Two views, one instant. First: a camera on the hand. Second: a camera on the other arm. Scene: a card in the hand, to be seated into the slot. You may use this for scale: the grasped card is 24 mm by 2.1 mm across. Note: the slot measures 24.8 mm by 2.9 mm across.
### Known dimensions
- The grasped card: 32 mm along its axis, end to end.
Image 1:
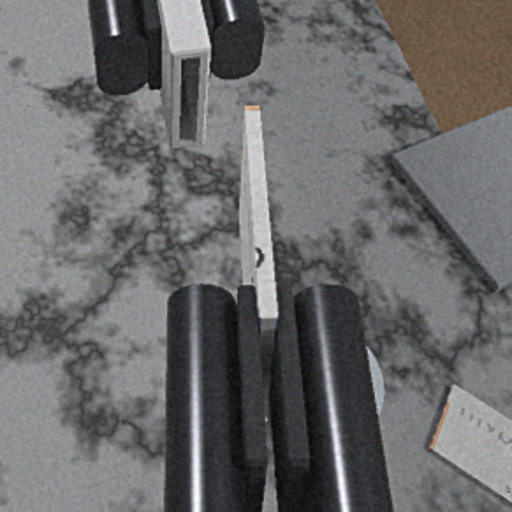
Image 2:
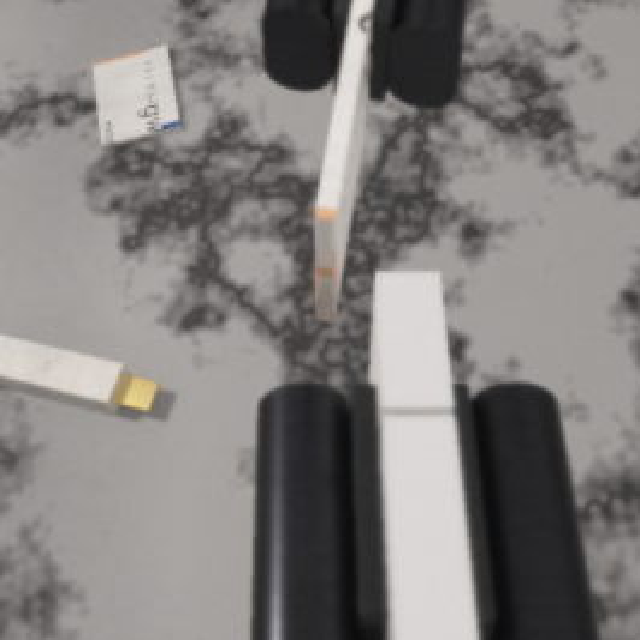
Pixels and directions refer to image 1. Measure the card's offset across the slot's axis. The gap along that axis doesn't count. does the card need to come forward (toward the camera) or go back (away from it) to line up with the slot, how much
forward, 2.0 mm
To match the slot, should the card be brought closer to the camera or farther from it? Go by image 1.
Closer
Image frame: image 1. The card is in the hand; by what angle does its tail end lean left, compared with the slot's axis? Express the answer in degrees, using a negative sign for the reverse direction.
8.0
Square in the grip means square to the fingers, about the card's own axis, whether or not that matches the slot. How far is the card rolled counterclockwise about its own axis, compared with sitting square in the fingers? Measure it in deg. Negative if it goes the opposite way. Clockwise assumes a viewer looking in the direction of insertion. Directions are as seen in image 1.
0.0
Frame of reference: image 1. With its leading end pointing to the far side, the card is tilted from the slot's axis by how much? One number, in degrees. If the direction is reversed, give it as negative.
12.4
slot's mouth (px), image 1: [189, 102]
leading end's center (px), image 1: [248, 159]
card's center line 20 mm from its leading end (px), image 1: [257, 282]
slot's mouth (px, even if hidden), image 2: [400, 357]
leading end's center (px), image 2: [324, 273]
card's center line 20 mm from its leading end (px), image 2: [352, 113]
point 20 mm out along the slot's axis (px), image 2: [388, 196]
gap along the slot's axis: 10.5 mm
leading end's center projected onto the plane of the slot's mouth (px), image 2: [326, 362]
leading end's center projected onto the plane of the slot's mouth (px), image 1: [234, 99]
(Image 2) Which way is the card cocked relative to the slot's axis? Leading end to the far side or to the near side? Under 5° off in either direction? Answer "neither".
far side
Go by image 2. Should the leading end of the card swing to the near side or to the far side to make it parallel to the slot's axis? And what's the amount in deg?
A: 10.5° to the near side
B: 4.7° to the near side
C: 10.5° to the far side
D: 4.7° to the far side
A
